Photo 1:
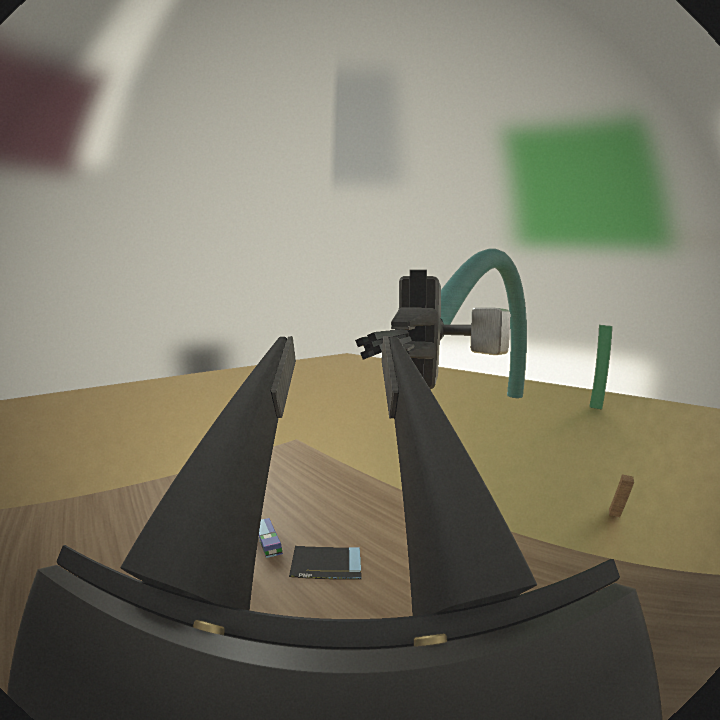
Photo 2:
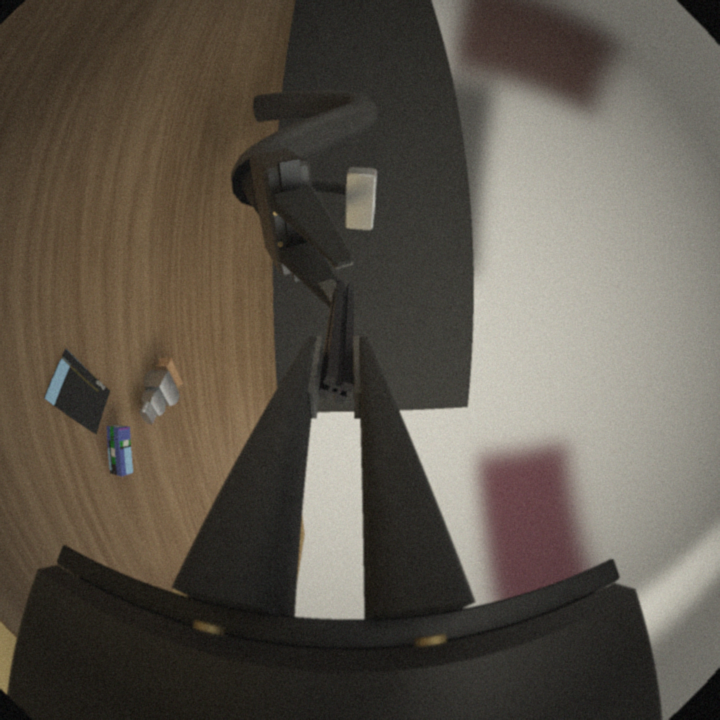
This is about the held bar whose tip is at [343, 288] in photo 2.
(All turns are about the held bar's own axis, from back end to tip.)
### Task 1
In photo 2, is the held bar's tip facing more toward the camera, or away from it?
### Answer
away
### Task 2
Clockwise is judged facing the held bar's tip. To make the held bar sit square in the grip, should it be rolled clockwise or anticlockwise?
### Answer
clockwise
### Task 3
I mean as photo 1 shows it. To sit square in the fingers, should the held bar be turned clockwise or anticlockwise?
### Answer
clockwise
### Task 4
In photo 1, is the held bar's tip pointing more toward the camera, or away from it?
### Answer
toward
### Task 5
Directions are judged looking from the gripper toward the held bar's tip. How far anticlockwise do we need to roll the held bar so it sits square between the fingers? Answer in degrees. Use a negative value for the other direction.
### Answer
24.0
